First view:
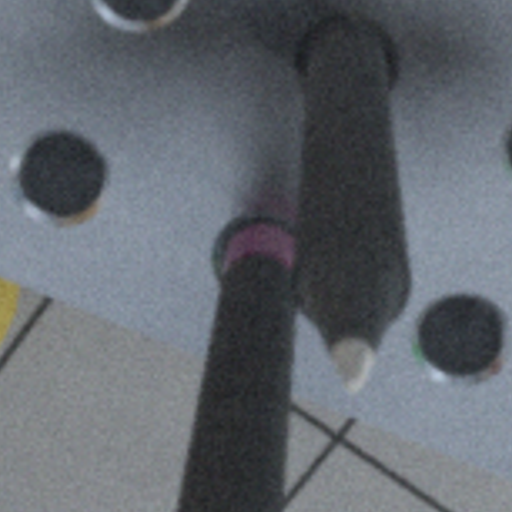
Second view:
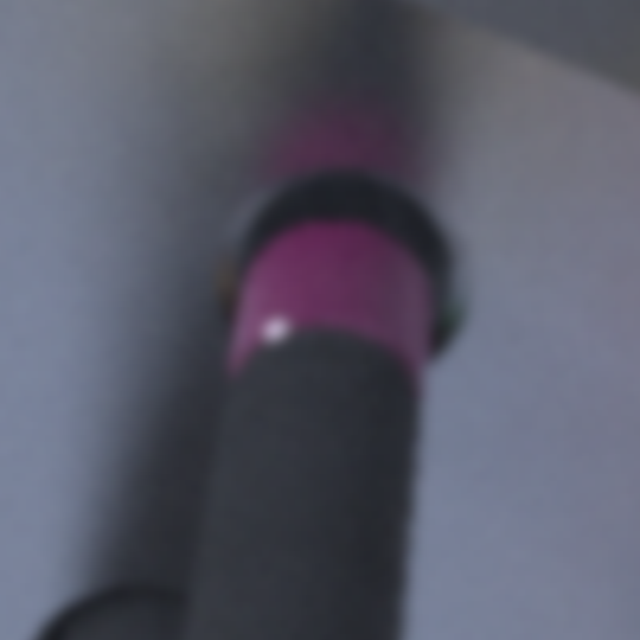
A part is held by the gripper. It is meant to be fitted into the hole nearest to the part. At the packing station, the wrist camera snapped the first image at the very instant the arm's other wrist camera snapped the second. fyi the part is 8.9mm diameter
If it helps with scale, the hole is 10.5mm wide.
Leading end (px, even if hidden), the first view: (263, 256)
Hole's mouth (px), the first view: (262, 259)
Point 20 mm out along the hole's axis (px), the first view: (253, 325)
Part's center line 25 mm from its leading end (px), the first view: (252, 343)
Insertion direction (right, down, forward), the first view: [0.05, -0.25, 0.97]
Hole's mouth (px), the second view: (343, 281)
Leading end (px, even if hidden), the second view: (338, 296)
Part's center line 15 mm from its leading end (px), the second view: (317, 457)
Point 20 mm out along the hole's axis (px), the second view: (315, 504)
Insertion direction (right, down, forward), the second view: [0.08, -0.52, 0.85]
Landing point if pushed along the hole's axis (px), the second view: (339, 290)
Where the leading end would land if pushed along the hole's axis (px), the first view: (263, 255)

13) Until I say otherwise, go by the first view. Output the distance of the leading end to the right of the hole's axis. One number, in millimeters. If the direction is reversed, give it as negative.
0.1

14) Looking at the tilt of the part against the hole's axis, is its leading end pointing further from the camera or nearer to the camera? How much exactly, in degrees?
1° nearer
